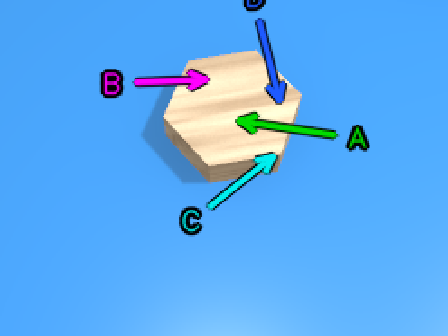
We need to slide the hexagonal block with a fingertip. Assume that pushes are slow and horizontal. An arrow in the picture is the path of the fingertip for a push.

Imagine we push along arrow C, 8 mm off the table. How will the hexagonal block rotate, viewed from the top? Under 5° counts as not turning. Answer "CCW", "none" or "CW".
CCW
